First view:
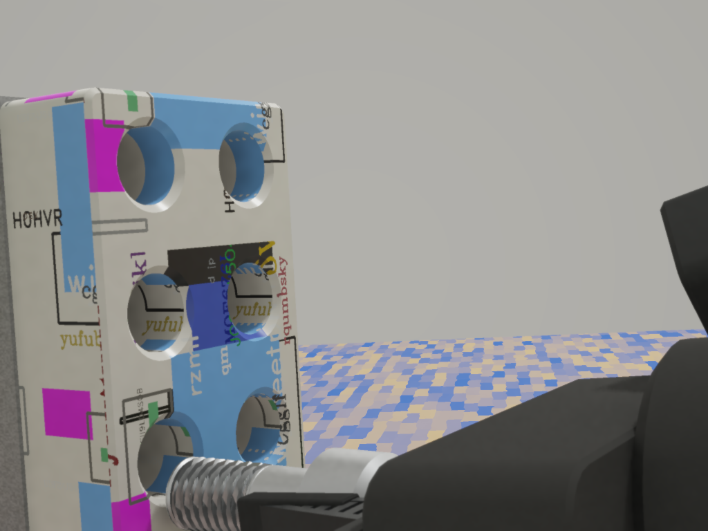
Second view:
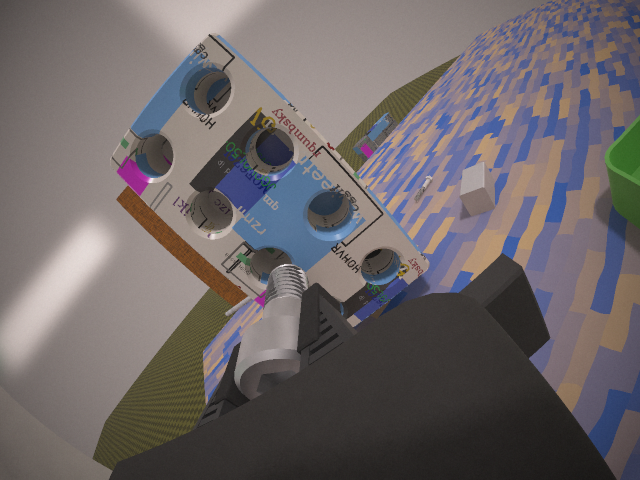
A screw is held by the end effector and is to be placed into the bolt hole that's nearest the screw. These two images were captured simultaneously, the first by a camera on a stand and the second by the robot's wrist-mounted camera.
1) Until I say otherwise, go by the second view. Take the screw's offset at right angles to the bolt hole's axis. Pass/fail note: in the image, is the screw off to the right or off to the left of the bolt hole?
Off to the right
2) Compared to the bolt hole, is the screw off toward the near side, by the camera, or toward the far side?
Toward the far side, 4 mm.
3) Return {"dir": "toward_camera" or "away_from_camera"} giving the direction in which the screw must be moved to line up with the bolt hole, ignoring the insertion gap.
{"dir": "toward_camera"}
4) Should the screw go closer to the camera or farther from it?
Closer
